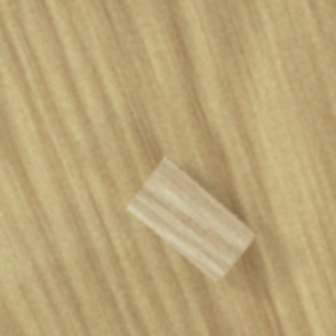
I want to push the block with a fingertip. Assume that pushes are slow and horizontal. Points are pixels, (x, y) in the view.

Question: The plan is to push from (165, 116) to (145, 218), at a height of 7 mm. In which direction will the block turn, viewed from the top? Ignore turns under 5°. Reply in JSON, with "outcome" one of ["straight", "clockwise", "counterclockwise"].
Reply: {"outcome": "counterclockwise"}
